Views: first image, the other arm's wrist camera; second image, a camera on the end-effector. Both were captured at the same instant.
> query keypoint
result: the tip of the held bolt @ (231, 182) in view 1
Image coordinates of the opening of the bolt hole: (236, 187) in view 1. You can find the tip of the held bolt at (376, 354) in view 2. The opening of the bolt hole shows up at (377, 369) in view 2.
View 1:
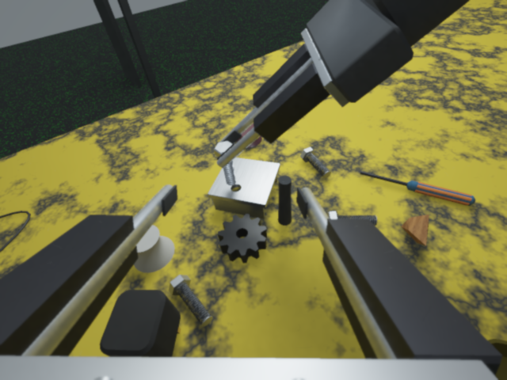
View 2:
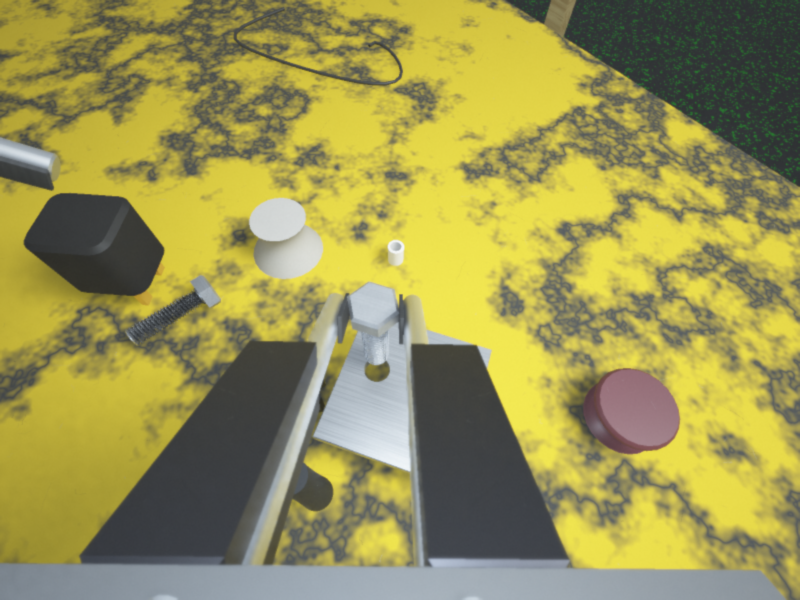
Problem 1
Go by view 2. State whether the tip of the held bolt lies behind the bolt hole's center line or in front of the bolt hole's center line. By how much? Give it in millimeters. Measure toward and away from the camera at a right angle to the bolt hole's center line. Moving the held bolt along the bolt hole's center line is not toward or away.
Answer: 4 mm behind
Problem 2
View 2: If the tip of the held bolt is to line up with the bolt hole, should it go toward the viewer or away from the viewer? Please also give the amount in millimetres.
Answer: 4 mm toward
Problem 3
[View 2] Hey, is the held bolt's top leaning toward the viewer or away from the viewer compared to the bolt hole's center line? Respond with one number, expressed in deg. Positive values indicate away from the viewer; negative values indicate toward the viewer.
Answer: 0
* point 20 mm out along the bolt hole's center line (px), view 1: (233, 175)
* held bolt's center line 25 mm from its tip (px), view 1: (228, 165)
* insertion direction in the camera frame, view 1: [0.08, 0.68, 0.73]
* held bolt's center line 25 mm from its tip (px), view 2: (375, 332)
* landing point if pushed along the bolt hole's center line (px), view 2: (376, 361)
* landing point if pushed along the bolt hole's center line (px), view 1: (232, 188)
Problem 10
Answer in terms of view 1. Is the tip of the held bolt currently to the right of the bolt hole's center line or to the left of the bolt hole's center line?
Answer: left
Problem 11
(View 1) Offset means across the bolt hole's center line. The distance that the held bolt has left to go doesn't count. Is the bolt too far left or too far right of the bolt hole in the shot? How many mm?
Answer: Left, 4 mm
